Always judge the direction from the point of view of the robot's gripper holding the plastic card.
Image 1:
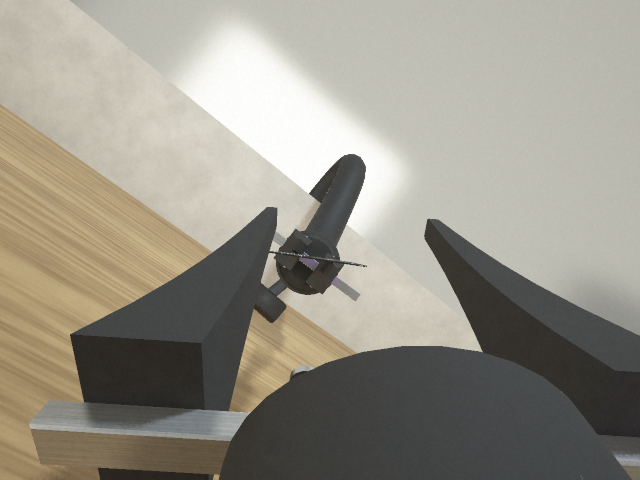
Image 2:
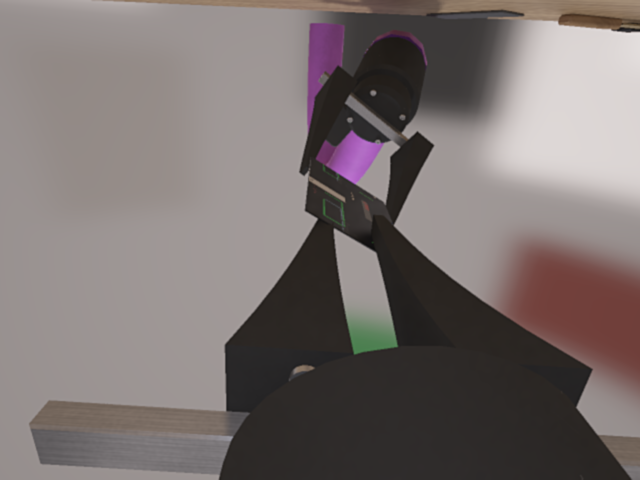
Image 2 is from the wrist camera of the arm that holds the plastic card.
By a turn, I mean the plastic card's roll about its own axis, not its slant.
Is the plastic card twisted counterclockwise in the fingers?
No
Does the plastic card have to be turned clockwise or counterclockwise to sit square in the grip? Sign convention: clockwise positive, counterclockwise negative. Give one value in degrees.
-28
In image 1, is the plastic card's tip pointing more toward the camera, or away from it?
Toward
